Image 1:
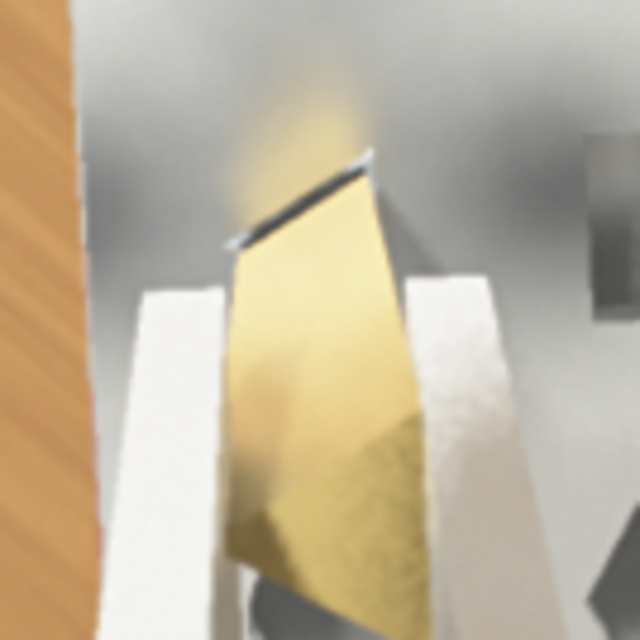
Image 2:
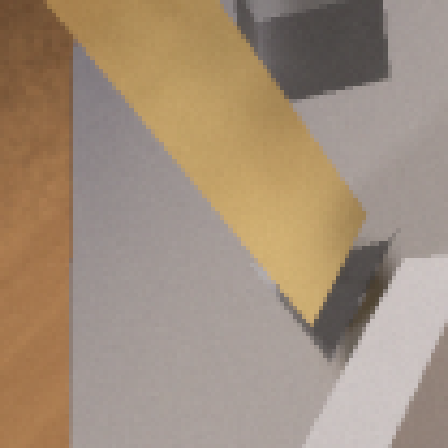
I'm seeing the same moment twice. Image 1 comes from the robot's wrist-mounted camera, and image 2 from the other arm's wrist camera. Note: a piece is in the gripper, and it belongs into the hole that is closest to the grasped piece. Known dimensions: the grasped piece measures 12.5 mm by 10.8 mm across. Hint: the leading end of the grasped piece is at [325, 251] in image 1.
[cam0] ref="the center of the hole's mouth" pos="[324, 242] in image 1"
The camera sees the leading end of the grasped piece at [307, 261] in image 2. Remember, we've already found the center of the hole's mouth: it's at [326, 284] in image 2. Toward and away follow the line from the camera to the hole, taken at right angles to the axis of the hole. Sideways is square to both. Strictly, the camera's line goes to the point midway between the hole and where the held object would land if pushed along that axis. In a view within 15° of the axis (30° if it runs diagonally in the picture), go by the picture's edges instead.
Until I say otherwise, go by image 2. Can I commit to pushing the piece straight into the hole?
Yes. It's lined up and straight, so slide it straight in.
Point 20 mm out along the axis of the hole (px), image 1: [327, 284]
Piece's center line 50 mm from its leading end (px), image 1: [338, 384]
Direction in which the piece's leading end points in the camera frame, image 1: [-0.03, -0.06, 1.00]
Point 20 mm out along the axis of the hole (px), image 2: [254, 192]
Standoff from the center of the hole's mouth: 5.3 mm
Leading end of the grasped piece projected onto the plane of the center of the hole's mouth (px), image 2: [325, 284]
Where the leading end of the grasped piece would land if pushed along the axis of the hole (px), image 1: [324, 241]
